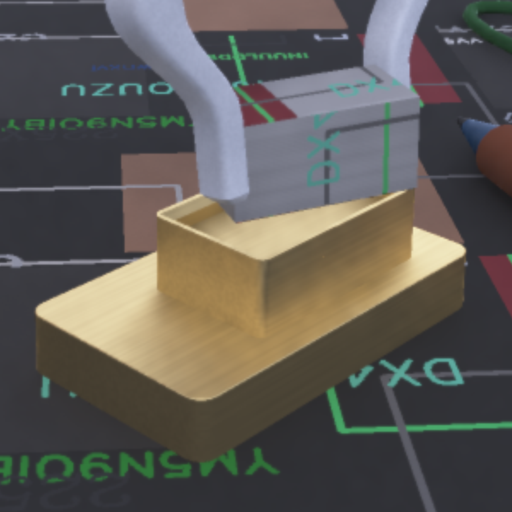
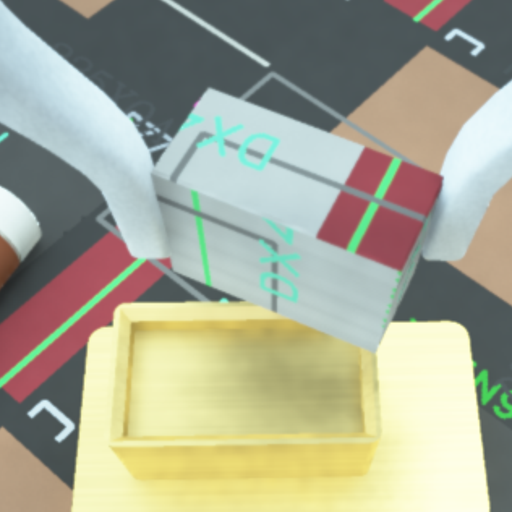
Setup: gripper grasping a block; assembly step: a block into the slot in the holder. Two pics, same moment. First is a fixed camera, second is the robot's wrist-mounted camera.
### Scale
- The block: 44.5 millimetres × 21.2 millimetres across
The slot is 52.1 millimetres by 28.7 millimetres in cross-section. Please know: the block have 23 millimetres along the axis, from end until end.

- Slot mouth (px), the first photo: (288, 199)
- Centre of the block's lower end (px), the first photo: (308, 187)
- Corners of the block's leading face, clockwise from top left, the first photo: (203, 185), (373, 154), (414, 188), (236, 223)
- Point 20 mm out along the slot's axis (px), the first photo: (290, 122)
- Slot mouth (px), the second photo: (243, 370)
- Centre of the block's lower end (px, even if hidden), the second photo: (294, 273)
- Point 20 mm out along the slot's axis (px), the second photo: (234, 310)
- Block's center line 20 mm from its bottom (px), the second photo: (299, 189)
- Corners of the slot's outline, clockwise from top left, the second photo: (128, 315), (359, 312), (366, 428), (119, 432)
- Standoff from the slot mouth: 12 mm
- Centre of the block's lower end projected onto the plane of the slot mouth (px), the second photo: (294, 310)
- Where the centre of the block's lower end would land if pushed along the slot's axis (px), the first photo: (306, 233)
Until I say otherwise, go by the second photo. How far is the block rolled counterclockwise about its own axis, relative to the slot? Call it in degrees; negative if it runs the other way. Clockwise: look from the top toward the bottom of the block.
-25.2
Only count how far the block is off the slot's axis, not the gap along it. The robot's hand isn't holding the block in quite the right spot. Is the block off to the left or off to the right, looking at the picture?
It's off to the right.
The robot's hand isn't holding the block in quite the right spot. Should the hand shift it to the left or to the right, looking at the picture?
It should shift it to the left.
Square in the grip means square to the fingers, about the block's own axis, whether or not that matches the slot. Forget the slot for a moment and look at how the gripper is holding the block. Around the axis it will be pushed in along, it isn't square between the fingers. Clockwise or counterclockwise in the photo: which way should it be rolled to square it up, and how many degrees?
counterclockwise, 23.7 degrees
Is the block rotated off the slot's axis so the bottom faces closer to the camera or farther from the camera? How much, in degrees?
Closer, 0.1 degrees
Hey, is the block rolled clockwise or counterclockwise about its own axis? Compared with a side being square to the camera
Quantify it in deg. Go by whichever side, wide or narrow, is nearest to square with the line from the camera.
Clockwise, 21.6 degrees
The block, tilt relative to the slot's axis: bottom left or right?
Left
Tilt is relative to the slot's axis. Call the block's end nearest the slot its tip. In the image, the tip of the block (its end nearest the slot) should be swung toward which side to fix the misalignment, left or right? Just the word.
right
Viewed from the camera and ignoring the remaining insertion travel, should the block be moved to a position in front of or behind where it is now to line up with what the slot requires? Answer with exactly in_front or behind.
in_front
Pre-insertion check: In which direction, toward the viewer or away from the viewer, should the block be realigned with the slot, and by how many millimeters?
Toward the viewer, 15 mm
